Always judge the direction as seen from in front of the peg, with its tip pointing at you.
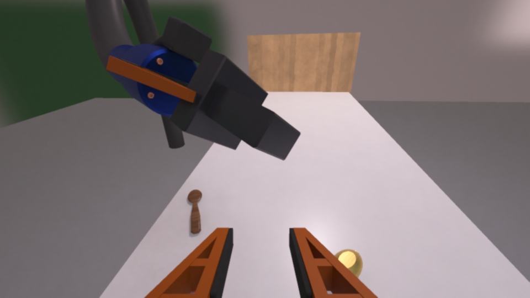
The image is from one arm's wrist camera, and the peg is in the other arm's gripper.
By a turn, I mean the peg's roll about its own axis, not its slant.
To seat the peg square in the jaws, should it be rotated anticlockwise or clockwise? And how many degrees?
anticlockwise, 10°
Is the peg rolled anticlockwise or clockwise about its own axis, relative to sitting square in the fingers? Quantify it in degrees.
clockwise, 10°
